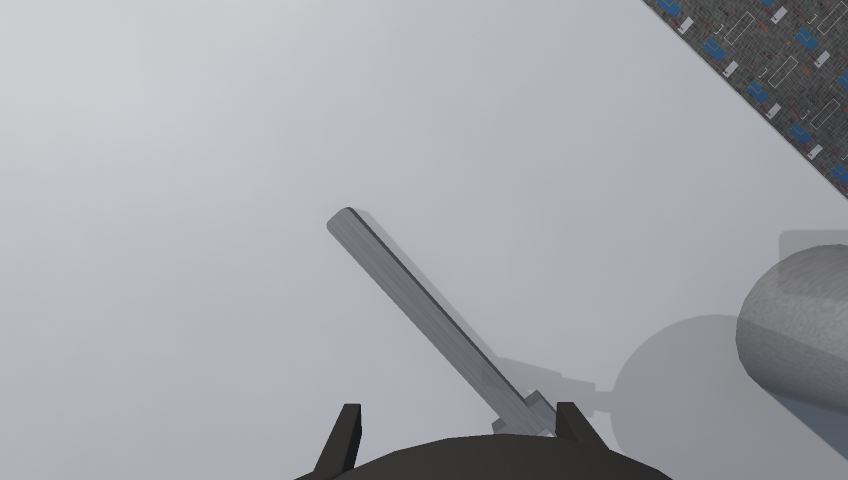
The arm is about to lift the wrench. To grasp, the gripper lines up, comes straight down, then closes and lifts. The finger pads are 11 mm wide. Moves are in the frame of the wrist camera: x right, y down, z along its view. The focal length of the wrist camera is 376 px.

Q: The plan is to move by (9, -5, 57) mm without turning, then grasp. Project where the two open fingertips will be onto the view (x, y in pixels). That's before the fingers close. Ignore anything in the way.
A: (400, 350) and (532, 349)

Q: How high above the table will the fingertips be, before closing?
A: 5 mm

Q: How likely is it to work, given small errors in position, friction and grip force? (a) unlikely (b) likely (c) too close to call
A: c
